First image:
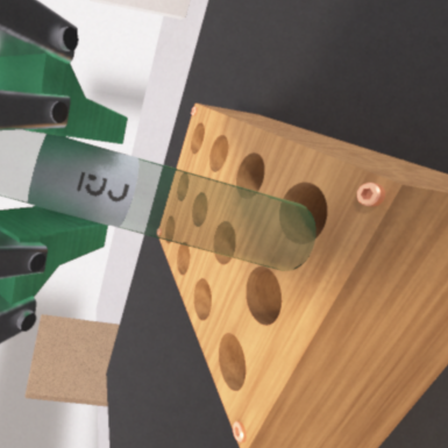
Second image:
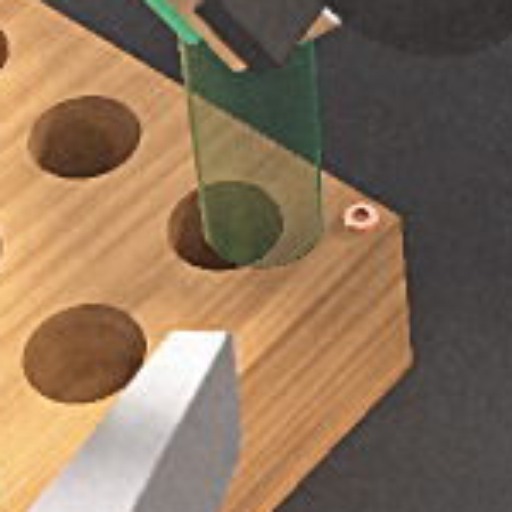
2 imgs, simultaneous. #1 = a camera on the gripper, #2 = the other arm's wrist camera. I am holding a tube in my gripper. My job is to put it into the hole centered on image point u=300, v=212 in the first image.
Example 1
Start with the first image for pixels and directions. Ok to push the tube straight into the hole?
No. Tilt the tube's tail end 6° toward the bottom of the picture, pivoting on its tip. Shift the tube 8.8 mm toward the top of the picture and 12.5 mm away from the viewer. Then guide it straight in.
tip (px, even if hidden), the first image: (289, 236)
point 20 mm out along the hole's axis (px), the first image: (249, 204)
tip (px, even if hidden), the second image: (264, 228)
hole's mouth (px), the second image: (224, 224)
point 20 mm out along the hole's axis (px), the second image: (210, 157)
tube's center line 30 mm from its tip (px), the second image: (252, 105)
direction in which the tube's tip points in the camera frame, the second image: [-0.04, 0.66, 0.75]
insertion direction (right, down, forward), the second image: [-0.01, 0.58, 0.82]
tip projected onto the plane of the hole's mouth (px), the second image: (271, 271)
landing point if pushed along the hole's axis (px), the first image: (327, 242)
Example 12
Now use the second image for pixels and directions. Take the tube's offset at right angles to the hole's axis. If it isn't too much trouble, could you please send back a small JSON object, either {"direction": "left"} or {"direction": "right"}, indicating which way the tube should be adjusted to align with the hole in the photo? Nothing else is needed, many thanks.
{"direction": "left"}
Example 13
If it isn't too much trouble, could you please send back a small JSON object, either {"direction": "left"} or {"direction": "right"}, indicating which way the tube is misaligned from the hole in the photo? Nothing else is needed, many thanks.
{"direction": "right"}
